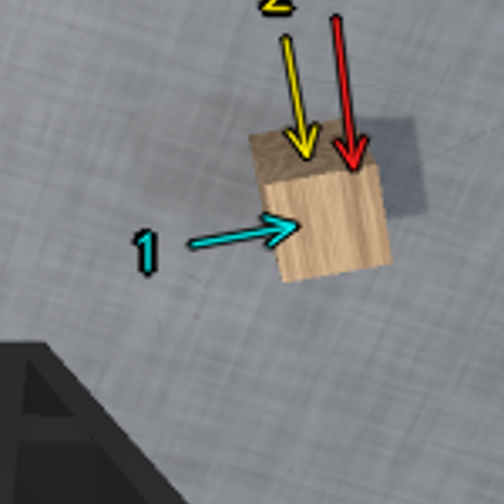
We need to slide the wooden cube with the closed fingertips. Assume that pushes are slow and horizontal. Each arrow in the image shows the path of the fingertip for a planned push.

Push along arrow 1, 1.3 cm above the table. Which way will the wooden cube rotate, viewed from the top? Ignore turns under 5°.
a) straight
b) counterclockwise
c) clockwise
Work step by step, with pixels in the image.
The push goes from (192, 244) to (293, 226).
In the image, it goes mostly right.
The center of mass is at (317, 197).
The push's line passes below the center of mass.
Pushing right, below the center of mass, turns it counterclockwise.
Answer: b
